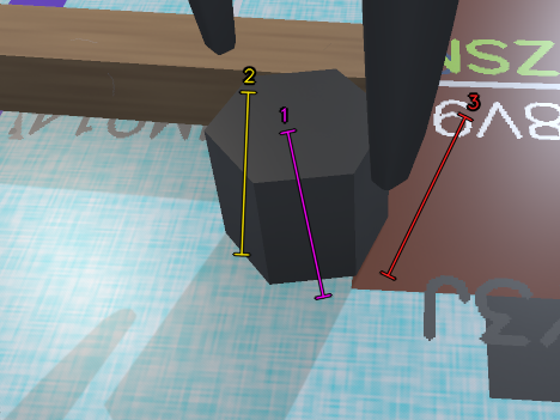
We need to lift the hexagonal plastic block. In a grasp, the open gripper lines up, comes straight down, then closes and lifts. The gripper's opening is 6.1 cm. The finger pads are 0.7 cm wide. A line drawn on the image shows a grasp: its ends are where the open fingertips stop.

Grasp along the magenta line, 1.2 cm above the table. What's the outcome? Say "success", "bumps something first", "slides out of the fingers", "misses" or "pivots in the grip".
success
